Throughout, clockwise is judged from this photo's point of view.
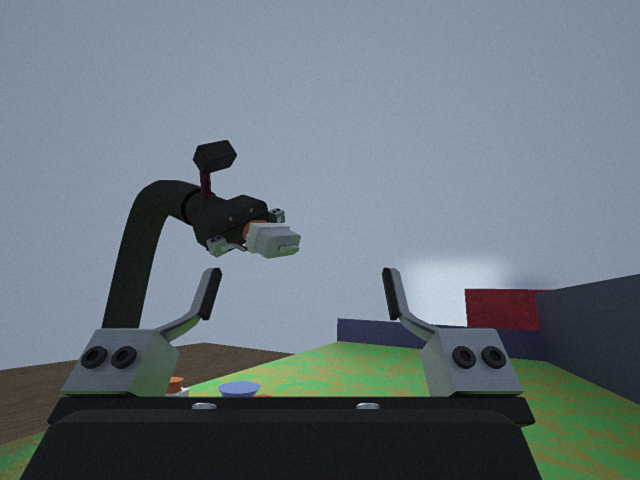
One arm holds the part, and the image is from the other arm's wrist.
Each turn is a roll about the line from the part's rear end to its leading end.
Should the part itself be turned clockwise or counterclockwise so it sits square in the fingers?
Counterclockwise
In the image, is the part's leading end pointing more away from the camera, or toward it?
Toward
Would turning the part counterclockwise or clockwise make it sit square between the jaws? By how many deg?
Counterclockwise, 23°
